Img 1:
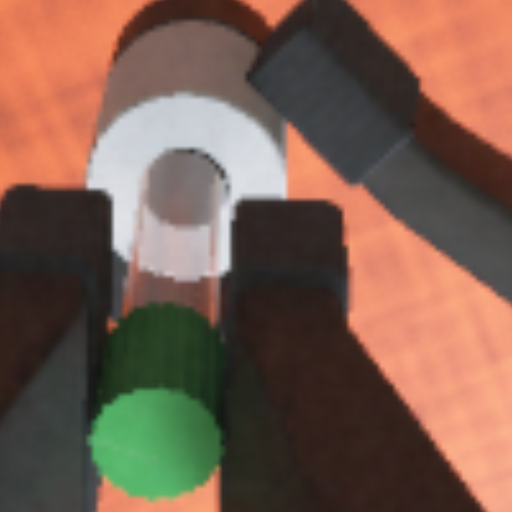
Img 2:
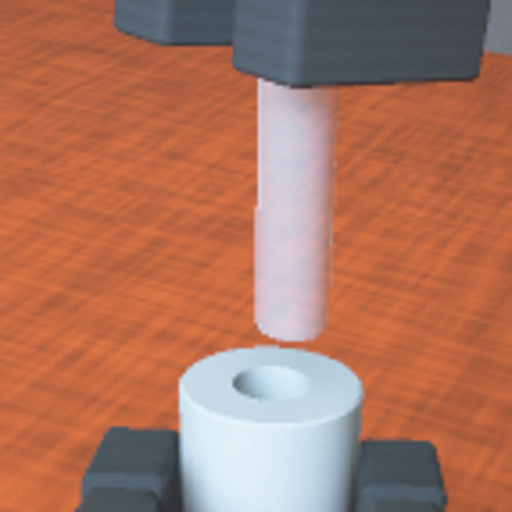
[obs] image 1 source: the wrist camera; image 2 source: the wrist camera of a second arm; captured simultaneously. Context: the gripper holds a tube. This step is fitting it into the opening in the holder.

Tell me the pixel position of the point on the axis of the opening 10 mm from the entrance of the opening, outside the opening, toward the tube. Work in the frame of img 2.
(273, 303)

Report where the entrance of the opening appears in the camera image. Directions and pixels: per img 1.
(185, 188)

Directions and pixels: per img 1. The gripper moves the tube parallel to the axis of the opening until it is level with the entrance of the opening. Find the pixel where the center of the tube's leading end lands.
(184, 162)

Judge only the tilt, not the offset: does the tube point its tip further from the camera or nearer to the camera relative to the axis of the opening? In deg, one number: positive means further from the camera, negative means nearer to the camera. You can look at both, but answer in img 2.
1

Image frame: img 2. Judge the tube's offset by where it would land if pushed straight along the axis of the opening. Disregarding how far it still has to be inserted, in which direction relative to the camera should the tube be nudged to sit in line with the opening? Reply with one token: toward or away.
toward

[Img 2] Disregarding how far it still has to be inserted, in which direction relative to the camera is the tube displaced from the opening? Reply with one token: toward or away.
away

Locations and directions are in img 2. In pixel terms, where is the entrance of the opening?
(271, 383)

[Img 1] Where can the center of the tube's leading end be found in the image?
(181, 184)

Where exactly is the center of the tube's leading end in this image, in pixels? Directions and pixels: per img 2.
(292, 327)

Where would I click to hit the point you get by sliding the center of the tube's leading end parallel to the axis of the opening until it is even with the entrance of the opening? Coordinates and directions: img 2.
(290, 376)

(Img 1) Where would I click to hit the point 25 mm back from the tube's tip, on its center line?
(171, 295)

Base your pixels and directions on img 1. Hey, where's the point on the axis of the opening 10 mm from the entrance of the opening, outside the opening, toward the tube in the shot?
(181, 226)

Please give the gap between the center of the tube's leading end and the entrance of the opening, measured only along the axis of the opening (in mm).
6

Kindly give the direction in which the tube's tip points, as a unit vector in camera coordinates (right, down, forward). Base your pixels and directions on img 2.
[-0.04, 0.82, 0.57]

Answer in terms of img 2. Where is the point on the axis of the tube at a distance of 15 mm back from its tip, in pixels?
(295, 201)
